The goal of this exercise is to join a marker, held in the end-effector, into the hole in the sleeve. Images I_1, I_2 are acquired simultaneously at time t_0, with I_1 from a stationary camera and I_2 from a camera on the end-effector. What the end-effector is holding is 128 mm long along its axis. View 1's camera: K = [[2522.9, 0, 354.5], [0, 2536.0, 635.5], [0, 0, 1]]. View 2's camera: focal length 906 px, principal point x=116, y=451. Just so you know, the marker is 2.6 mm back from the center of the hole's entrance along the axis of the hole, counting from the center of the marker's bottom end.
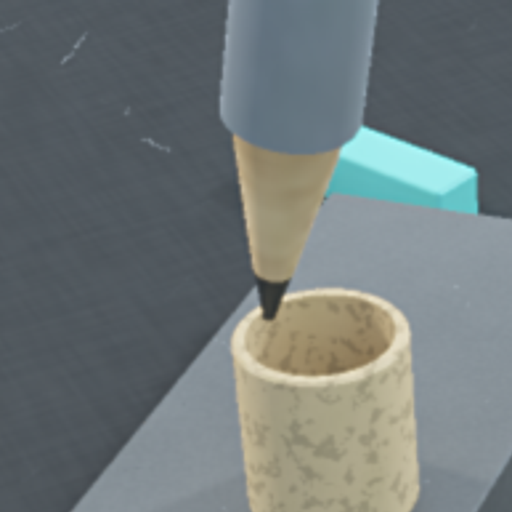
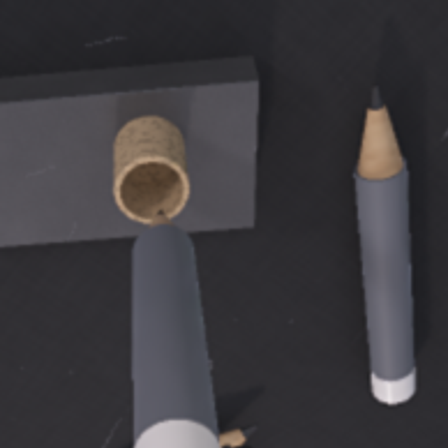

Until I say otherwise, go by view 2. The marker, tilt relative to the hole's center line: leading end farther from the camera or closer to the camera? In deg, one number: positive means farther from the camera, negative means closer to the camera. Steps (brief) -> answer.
Leading end at x=160, y=212
50 mm back along its center line: x=165, y=291
If it were straight, that would be at x=169, y=324
The difference has a component of 30.5 px closer to the camera
At about 3.24 px/mm, that's 30.5 / 3.24 = 9.4 mm
Its tail end leans asin(9.4 / 50) = 11° that way, so its leading end points farther from the camera
Answer: 11

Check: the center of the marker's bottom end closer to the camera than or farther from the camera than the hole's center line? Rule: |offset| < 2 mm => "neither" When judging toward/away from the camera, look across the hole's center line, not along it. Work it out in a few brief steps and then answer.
View 2: leading end at x=160, y=212, hole at x=151, y=191
View 1: leading end at x=268, y=317, hole at x=320, y=334
Let g be the gap along the axis, d the offset away from view 2's camera, and s the offset to the right in view 2
s ≈ 2.0 mm
In view 2 it looks 6.1 mm out along the axis: 0.52 g + 0.85 d - 0.01 s = 6.1
In view 1 it looks 2.5 mm out along the axis: 0.85 g + 0.23 d - 0.48 s = 2.5
Solving: g = 2.5 mm, d = 5.6 mm
Answer: farther

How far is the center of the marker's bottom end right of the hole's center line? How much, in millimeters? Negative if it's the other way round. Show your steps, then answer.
Leading end at x=160, y=212, hole at x=151, y=191
Gap along the axis ≈ 2.6 mm
Pushed straight in, it lands at x=160, y=207
Its miss has a component of 7.0 px right
Scale that way ≈ 3.51 px/mm
Offset = 7.0 / 3.51 = 2.0 mm
Answer: 2.0
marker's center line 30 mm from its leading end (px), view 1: x=292, y=96
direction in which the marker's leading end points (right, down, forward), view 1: [-0.11, 0.73, 0.67]
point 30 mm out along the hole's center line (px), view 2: x=156, y=253
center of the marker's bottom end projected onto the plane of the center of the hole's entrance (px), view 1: x=270, y=336
